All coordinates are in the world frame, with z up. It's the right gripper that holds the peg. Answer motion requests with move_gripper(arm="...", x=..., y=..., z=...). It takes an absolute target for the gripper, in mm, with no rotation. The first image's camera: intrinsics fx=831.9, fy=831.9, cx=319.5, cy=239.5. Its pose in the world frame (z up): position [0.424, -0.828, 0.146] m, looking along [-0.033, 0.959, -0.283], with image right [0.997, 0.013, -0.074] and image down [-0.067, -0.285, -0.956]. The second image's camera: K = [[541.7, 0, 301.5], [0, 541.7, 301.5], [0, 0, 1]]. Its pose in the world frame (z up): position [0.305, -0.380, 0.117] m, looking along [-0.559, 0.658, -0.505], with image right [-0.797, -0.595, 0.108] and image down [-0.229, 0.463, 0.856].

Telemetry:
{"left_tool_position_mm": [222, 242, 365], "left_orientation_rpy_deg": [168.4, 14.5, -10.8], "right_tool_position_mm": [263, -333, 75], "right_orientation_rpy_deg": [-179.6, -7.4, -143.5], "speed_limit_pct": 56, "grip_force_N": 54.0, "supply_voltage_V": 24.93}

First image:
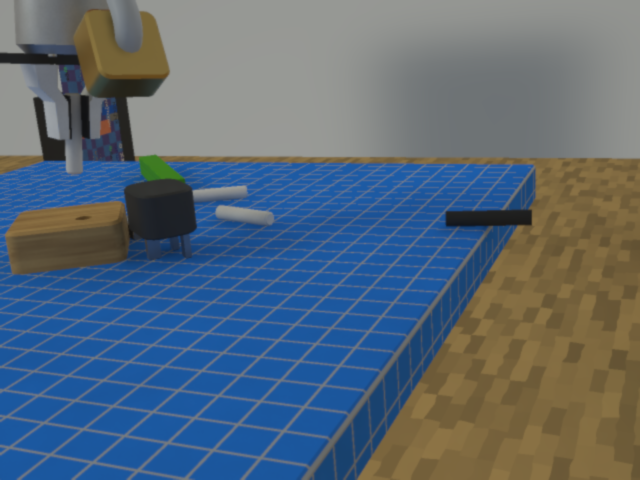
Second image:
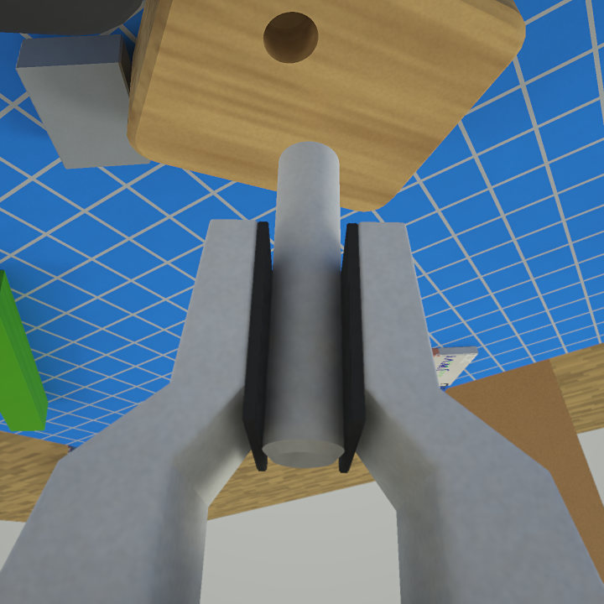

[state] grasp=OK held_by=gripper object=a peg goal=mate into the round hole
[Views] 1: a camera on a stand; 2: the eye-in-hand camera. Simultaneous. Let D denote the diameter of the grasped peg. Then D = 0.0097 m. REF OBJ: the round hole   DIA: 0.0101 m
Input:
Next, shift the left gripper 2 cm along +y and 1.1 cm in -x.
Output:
move_gripper(arm="left", x=211, y=262, z=365)
